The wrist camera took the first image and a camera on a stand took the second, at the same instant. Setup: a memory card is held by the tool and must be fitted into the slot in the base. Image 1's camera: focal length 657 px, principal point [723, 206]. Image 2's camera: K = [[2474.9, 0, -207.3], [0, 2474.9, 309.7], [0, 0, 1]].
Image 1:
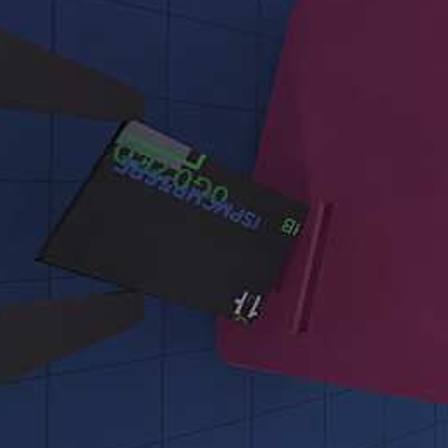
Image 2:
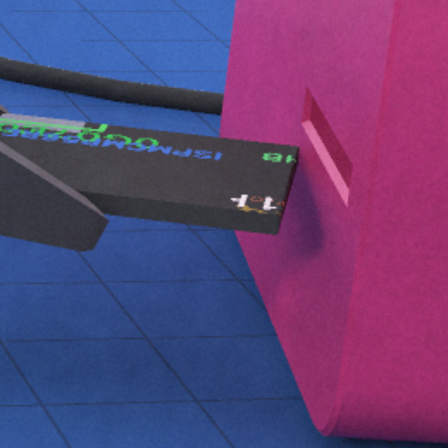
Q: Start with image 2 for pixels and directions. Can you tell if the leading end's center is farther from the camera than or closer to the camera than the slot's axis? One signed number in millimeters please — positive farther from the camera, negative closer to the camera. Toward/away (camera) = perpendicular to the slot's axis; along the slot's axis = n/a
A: 1
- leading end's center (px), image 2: [289, 189]

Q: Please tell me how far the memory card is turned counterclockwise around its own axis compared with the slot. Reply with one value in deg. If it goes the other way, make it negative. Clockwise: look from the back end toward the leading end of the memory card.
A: 1.1
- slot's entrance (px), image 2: [325, 143]
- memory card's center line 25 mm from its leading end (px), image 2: [45, 160]
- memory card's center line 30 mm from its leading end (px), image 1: [99, 192]
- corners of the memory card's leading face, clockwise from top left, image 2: [300, 146], [297, 165], [277, 235], [280, 214]
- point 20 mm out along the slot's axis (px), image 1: [197, 251]

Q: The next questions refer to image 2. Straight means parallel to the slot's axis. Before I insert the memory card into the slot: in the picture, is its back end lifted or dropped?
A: Lifted

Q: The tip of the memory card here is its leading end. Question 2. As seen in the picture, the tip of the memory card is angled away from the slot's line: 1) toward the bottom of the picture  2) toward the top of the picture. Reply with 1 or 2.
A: 1
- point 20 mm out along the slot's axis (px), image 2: [126, 131]
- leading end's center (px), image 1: [280, 264]
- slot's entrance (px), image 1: [313, 266]
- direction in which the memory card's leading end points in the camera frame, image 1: [0.37, 0.44, 0.82]

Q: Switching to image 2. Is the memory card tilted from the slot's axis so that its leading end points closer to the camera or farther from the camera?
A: closer

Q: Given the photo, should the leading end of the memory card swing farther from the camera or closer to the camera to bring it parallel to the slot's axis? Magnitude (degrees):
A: farther, 13.7°
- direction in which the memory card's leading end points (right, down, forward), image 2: [0.96, 0.13, -0.23]
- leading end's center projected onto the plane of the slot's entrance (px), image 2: [319, 190]
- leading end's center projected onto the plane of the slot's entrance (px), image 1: [295, 266]
